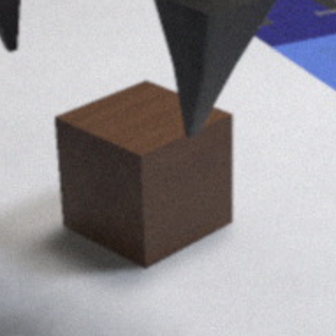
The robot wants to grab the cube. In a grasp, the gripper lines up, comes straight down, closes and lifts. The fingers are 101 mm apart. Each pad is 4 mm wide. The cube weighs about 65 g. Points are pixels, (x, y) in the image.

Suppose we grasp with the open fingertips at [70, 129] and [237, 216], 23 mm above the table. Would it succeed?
Yes.
